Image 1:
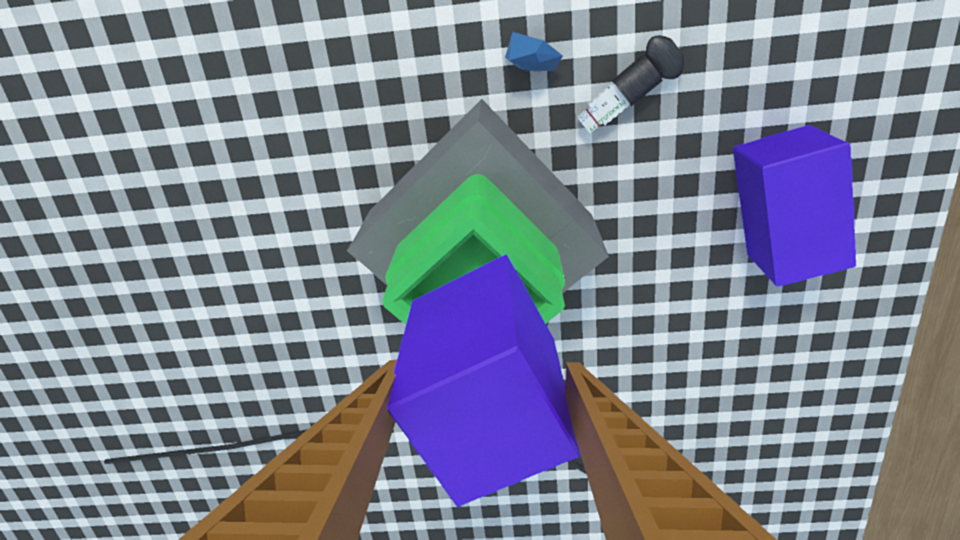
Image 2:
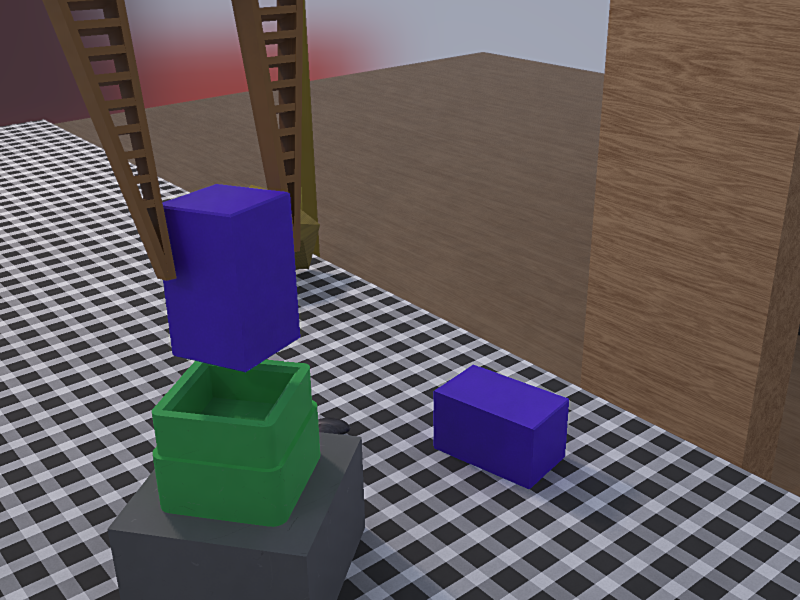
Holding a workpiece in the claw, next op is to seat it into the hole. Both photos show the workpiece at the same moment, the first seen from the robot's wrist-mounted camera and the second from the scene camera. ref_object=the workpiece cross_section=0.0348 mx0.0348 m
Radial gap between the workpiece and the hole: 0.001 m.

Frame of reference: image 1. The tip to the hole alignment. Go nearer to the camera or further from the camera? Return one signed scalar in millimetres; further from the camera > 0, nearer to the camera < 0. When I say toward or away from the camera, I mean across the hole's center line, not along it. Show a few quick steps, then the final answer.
Image 1: tip at [484, 319], hole at [473, 303]
Image 2: tip at [237, 347], hole at [233, 387]
Let g be the gap along the axis, d the offset away from image 1's camera, and s the offset to the right in image 1
s ≈ 4.2 mm
In image 1 it looks 4.8 mm out along the axis: 0.49 g + 0.87 d - 0.02 s = 4.8
In image 2 it looks 15.2 mm out along the axis: 0.87 g - 0.47 d + 0.15 s = 15.2
Solving: g = 15.2 mm, d = -2.9 mm
So: 2.9

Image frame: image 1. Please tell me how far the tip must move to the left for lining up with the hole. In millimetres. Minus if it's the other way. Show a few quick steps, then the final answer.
Tip at [484, 319], hole at [473, 303]
Gap along the axis ≈ 15.2 mm
Pushed straight in, it lands at [485, 297]
Its miss has a component of 11.7 px to the right
Scale that way ≈ 2.8 px/mm
Offset = 11.7 / 2.8 = 4.2 mm
So: 4.2

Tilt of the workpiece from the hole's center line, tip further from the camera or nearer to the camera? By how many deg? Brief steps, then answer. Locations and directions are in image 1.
If it were straight, the workpiece would be seen about 31° from end-on
It's seen about 27° from end-on
Its tail end leans 31 - 27 = 4° nearer to the camera, so its tip points further from the camera
So: 4° further

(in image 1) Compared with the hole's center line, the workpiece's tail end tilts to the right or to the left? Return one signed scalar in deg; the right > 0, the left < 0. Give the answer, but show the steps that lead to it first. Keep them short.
Tip at [484, 319]
50 mm back along its center line: [485, 409]
If it were straight, that would be at [479, 420]
The difference has a component of 4.8 px to the right
At about 3.93 px/mm, that's 4.8 / 3.93 = 1.2 mm
Its tail end leans asin(1.2 / 50) = 1° that way, so its tip points to the left
So: 1

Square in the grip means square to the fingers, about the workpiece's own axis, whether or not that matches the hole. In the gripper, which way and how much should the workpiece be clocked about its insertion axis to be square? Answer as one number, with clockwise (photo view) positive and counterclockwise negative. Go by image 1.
29°

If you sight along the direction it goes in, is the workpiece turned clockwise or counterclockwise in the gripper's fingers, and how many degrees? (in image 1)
Counterclockwise, 29 degrees

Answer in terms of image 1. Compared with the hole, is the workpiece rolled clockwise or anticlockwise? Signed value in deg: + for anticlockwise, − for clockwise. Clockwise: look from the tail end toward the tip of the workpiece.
-16
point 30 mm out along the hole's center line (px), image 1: [469, 351]
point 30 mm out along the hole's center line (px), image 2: [226, 318]
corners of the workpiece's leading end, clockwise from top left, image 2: [175, 356], [230, 325], [297, 339], [245, 372]
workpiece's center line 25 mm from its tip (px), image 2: [231, 287]
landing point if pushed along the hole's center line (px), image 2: [241, 381]

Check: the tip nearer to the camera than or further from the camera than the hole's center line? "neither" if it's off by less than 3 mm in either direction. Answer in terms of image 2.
further
